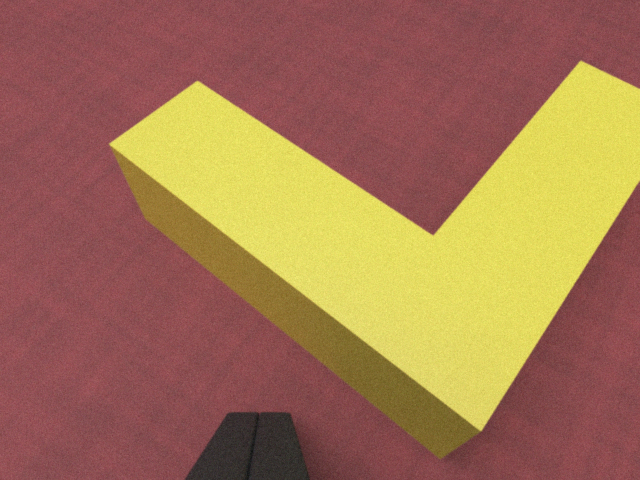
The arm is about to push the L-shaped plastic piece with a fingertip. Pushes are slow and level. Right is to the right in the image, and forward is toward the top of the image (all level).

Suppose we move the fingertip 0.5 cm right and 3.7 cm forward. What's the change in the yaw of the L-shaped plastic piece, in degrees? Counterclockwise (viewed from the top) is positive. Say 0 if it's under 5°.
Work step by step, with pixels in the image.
The push goes from [259, 426] to [290, 272].
In the image, it goes mostly up.
The center of mass is at [413, 235]. Projected to the push's height, it's at [406, 255].
The push's line passes left of the center of mass.
Pushing up, left of the center of mass, turns it clockwise.
Answer: -13
